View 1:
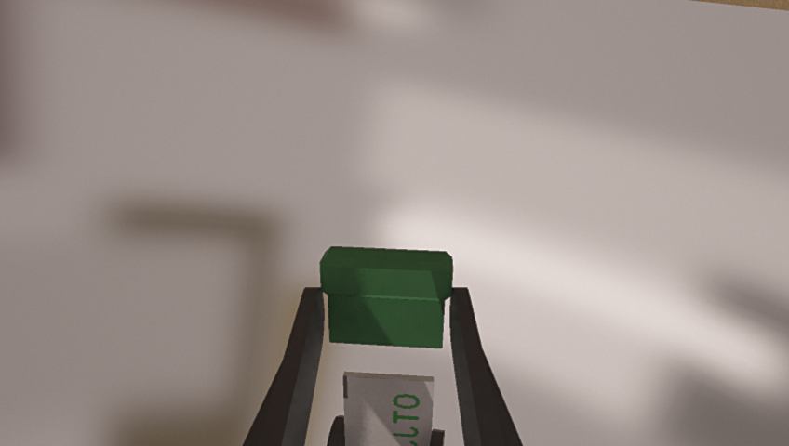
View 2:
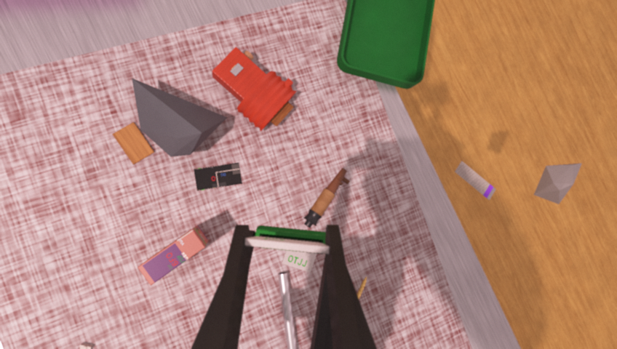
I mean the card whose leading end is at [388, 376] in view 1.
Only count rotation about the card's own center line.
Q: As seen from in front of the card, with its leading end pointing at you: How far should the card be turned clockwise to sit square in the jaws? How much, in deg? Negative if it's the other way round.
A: 5.9
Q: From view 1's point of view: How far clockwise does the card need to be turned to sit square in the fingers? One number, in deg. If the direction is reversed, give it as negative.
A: 5.9
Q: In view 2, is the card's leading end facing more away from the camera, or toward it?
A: away
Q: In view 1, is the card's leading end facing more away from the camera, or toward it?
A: toward
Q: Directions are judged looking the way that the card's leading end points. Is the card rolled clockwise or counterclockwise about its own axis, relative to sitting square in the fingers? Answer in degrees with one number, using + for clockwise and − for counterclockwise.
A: 5.9
